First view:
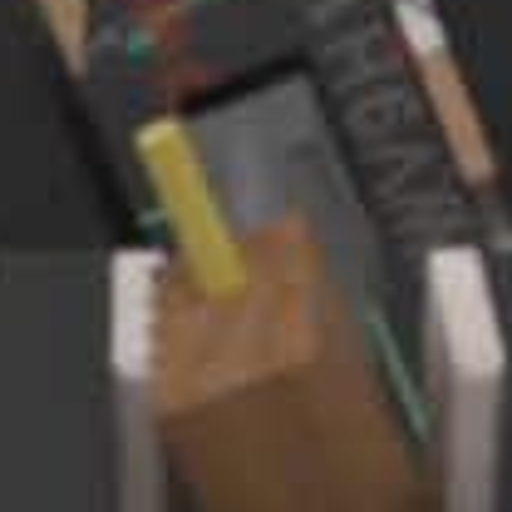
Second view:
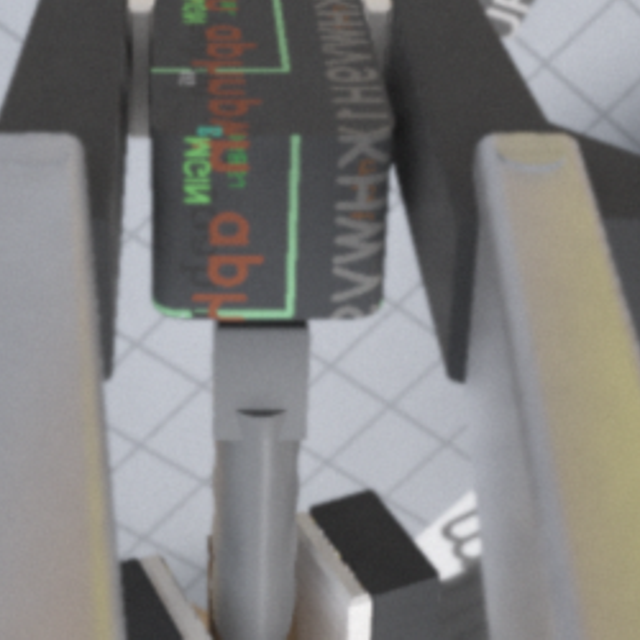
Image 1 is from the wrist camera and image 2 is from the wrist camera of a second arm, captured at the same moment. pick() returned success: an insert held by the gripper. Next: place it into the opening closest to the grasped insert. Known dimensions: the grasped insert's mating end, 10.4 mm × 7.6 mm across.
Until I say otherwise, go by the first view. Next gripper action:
It's lined up and straight, so push it straight in.

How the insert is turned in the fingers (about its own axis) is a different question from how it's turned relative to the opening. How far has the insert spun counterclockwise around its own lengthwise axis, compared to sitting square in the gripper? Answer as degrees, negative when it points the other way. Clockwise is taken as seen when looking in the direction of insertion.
23
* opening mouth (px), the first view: (273, 154)
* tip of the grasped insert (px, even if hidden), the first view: (277, 177)
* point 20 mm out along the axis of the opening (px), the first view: (287, 281)
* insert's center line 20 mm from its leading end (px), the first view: (291, 310)
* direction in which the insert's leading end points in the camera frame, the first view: [0.01, -0.43, 0.90]
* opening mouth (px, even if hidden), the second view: (260, 252)
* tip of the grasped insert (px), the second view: (260, 294)
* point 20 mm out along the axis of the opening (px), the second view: (255, 451)
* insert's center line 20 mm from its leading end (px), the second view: (255, 488)
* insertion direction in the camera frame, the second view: [0.00, -0.92, -0.40]
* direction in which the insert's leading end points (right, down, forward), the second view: [0.00, -0.92, -0.40]
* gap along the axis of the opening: 4 mm
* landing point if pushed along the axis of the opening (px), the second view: (261, 252)
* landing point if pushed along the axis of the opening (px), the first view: (274, 153)
